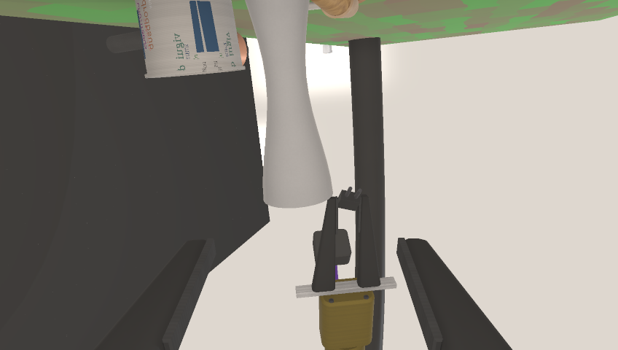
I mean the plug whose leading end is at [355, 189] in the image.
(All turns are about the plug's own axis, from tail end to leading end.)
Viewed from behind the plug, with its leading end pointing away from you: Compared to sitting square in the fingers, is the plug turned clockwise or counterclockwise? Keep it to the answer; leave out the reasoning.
counterclockwise
